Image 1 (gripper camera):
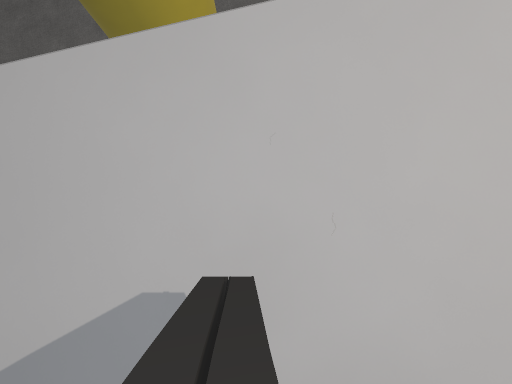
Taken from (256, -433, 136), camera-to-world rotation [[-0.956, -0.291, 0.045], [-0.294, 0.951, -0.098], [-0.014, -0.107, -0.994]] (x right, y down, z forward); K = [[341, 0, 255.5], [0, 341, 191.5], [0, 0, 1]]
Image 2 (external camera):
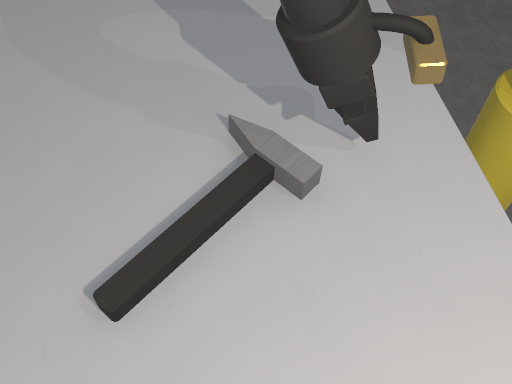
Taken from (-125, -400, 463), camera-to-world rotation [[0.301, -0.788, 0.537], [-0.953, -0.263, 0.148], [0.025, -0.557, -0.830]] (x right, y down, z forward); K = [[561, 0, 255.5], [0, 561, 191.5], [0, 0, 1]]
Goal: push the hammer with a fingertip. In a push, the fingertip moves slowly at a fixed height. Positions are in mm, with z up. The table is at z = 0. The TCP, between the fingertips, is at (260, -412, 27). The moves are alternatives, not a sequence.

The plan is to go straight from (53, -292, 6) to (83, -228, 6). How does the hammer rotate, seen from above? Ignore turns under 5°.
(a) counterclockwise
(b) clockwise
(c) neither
b

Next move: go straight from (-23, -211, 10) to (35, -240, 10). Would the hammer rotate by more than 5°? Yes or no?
No

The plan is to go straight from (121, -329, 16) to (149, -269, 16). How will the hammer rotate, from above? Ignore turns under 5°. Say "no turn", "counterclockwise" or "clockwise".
clockwise
